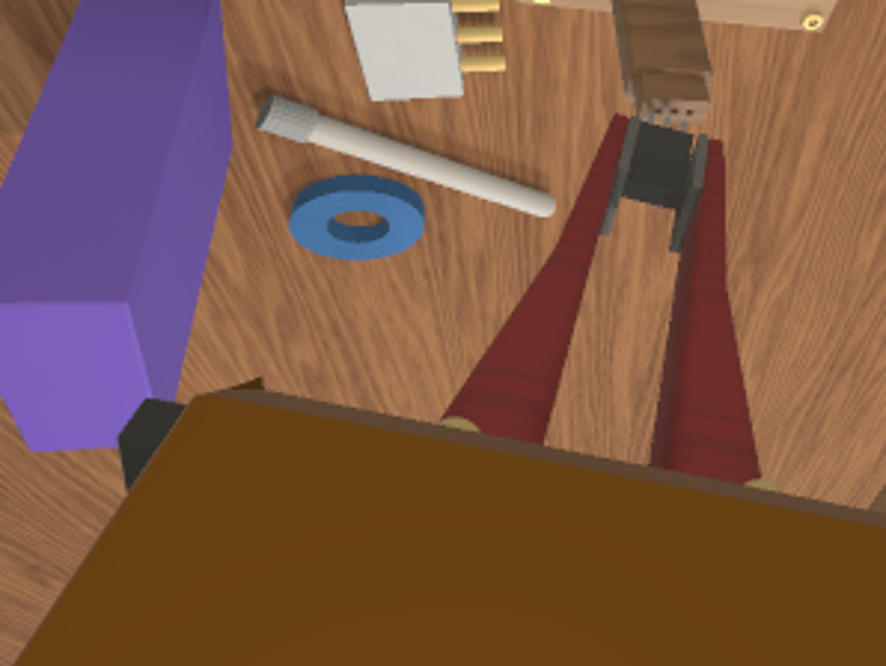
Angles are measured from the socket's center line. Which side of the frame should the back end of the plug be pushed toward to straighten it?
Right
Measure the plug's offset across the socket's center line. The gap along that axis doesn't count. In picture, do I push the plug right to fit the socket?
Yes
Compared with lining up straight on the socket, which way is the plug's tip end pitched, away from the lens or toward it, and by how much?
Away from the lens, 17°
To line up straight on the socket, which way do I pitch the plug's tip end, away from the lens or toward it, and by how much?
Toward the lens, 17°
